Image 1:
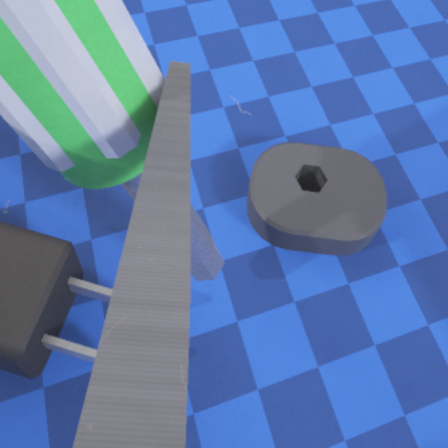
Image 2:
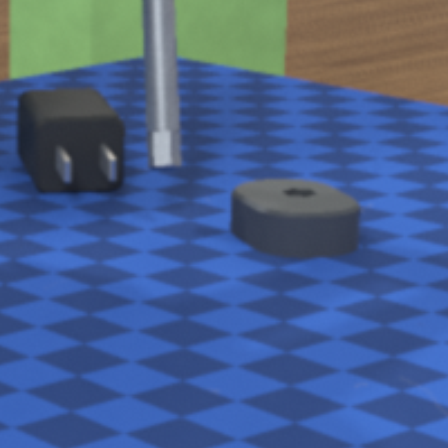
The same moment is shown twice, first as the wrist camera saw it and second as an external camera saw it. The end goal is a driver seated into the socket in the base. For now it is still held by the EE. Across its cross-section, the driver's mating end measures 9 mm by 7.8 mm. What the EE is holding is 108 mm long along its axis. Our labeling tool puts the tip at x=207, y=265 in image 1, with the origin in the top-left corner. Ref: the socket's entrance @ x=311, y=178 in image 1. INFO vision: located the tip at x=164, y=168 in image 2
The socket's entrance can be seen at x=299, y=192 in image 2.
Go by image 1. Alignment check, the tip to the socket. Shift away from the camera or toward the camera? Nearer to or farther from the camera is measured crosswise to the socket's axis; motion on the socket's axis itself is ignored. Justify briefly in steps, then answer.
Image 1: tip at x=207, y=265, socket at x=311, y=178
Image 2: tip at x=164, y=168, socket at x=299, y=192
Let g be the gap along the axis, d the offset away from image 1's camera, and s the offset to the right in image 1
s ≈ -20.1 mm
In image 1 it looks -28.5 mm out along the axis: 0.49 g + 0.87 d + 0.11 s = -28.5
In image 2 it looks 5.4 mm out along the axis: 0.97 g + 0.06 d - 0.24 s = 5.4
Solving: g = 2.6 mm, d = -31.7 mm
=> Away
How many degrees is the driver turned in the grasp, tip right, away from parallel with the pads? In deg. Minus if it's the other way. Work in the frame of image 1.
21
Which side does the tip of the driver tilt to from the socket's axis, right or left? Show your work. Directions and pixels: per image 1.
Tip at x=207, y=265
50 mm back along its center line: x=125, y=146
If it were straight, that would be at x=217, y=165
The difference has a component of 97.2 px left
At about 5.5 px/mm, that's 97.2 / 5.5 = 17.7 mm
Its top leans asin(17.7 / 50) = 21° that way, so its tip points right
=> Right
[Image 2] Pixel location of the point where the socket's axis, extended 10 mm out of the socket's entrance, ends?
x=301, y=156
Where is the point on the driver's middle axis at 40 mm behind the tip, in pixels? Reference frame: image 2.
x=159, y=27
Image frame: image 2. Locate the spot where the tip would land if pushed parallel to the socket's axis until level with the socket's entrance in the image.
x=164, y=177
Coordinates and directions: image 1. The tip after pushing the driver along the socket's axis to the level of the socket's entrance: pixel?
x=207, y=269
